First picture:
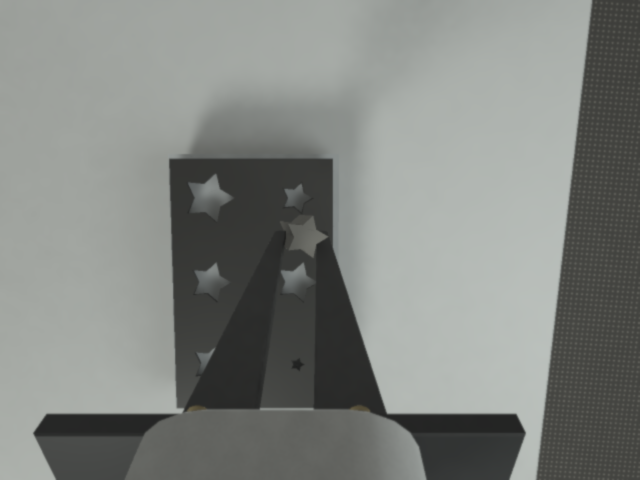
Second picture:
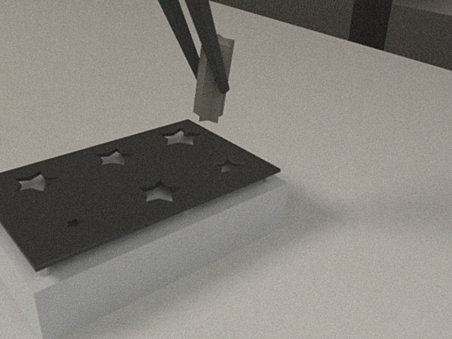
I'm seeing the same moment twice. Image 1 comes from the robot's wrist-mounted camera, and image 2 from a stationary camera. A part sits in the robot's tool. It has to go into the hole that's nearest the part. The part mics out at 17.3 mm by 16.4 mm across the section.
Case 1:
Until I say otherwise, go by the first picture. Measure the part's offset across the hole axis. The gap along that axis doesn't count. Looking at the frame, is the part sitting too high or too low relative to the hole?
Too low
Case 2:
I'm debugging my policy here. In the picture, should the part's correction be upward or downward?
Upward
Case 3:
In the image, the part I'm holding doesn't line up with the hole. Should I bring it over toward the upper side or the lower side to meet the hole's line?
upper
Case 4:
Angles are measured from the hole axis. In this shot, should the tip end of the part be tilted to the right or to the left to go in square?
It should be tilted to the right.
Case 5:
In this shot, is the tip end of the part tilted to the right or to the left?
It's tilted to the left.
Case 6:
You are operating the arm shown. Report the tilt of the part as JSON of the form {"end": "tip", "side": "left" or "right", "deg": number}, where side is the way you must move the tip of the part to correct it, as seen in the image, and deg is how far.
{"end": "tip", "side": "right", "deg": 10}
